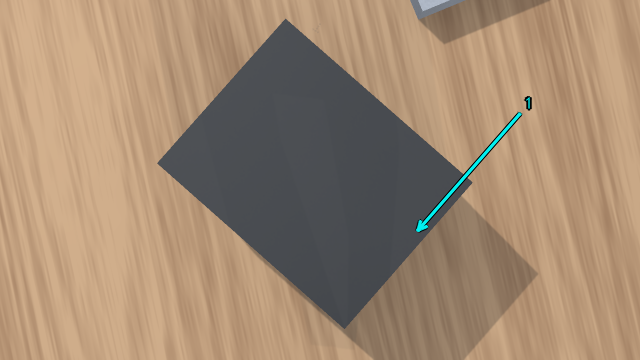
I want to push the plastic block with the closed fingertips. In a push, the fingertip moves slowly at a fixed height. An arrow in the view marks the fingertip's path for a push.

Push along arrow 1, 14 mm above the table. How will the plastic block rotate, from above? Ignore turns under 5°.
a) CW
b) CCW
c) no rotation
a

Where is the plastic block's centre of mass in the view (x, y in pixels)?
(315, 175)
